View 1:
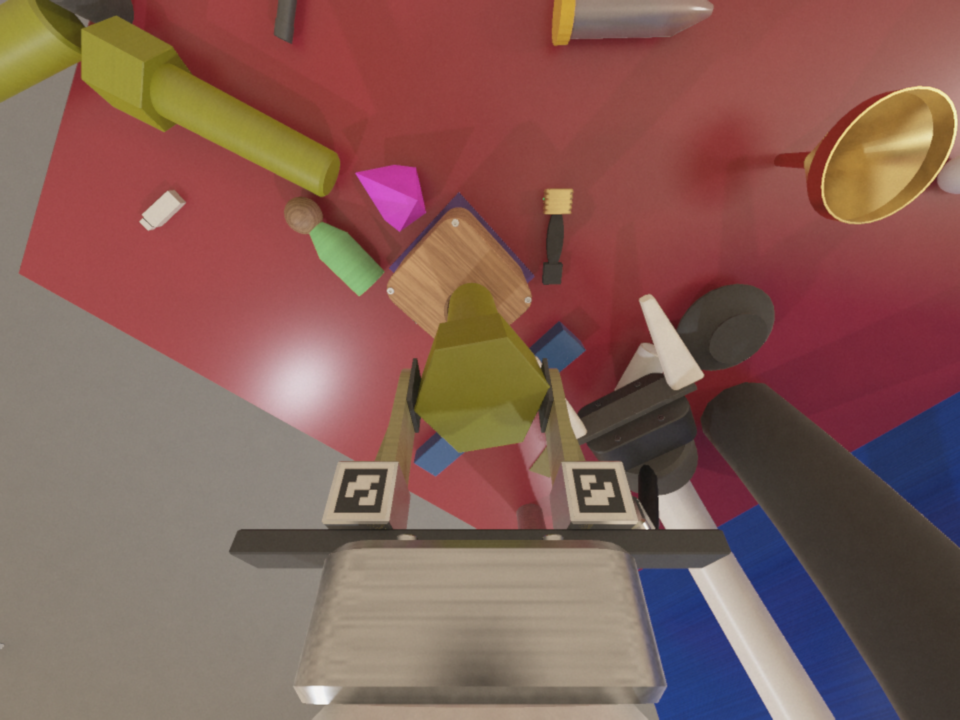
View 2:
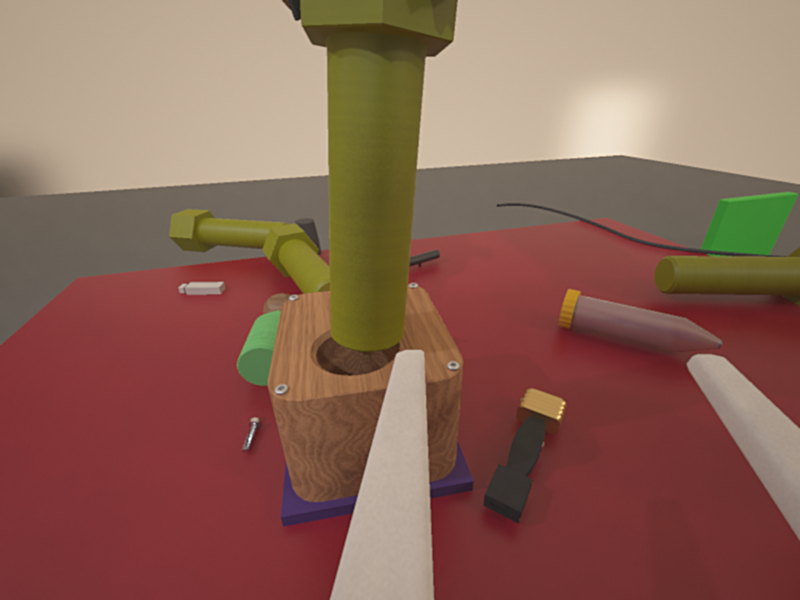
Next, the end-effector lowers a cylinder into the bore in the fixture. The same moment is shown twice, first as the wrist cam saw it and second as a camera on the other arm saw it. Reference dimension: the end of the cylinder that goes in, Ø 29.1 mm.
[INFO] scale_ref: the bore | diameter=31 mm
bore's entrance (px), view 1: (469, 312)
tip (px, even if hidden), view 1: (471, 304)
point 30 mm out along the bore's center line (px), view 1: (469, 330)
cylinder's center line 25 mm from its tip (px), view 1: (472, 314)
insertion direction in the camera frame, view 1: [-0.01, -0.48, 0.88]
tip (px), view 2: (367, 335)
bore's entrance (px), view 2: (355, 346)
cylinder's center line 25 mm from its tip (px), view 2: (369, 277)
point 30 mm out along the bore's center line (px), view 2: (348, 277)
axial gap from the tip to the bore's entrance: 2.2 mm
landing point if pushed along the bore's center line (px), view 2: (367, 339)
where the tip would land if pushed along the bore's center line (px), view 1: (471, 303)
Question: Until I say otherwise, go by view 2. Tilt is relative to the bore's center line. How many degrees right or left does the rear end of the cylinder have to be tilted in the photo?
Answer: 5° left.
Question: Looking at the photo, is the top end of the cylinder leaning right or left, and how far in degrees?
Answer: Right, 5°
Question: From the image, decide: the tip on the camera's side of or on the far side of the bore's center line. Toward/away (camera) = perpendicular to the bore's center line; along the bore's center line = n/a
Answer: far side
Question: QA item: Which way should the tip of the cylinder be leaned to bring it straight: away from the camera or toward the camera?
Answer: The tip should be leaned 3° away from the camera.
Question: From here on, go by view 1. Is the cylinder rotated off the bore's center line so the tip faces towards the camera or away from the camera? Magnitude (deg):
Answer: 6 deg away
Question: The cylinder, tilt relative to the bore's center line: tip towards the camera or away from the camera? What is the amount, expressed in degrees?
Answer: 6 deg away
